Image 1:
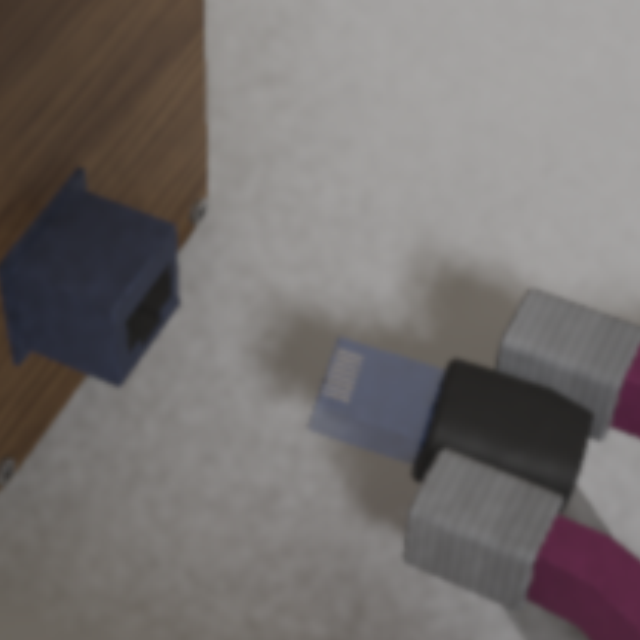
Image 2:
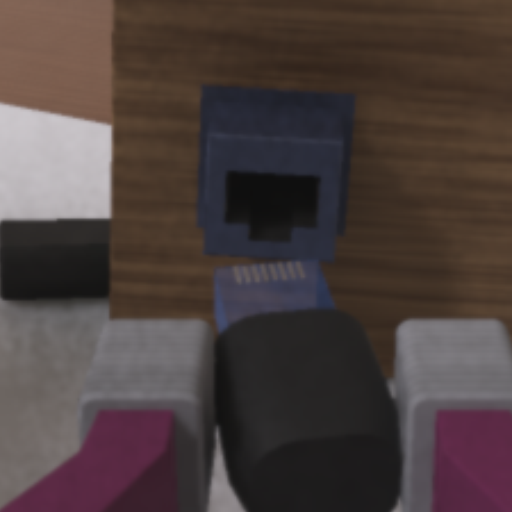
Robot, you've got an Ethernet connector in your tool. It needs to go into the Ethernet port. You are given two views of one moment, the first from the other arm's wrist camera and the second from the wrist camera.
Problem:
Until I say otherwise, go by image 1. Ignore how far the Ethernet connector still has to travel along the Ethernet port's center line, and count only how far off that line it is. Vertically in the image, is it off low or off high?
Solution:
Low
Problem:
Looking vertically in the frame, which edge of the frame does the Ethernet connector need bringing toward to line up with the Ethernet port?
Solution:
The top edge
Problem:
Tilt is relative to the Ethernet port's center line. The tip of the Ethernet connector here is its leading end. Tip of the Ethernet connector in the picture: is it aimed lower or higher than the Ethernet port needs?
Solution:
lower
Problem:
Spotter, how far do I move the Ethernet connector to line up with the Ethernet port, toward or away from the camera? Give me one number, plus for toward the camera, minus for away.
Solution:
+0.9 mm
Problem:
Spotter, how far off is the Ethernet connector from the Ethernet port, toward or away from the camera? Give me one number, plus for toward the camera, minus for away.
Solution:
-0.9 mm
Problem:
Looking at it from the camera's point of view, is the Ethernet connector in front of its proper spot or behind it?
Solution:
behind
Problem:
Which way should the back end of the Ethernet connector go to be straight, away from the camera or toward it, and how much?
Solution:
Toward the camera, 14 degrees.
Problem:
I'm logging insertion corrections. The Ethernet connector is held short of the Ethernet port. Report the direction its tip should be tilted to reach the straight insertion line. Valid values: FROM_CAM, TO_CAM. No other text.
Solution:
FROM_CAM
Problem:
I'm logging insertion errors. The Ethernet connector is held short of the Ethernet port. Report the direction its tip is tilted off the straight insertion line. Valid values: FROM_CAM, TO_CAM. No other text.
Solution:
TO_CAM
